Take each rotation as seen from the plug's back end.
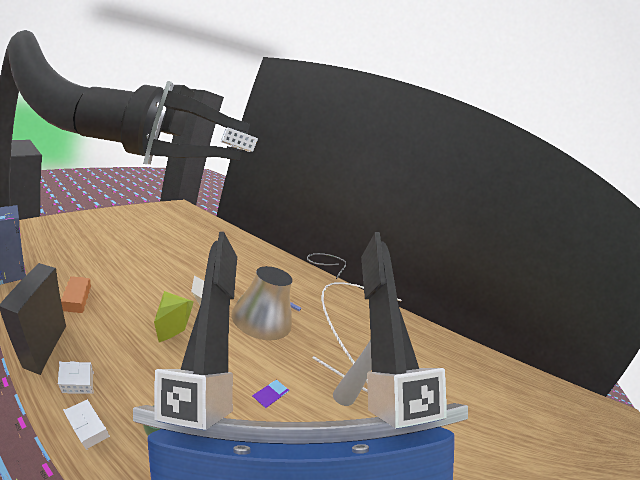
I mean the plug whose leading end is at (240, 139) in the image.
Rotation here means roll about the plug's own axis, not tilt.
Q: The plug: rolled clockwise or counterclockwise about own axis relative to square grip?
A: counterclockwise
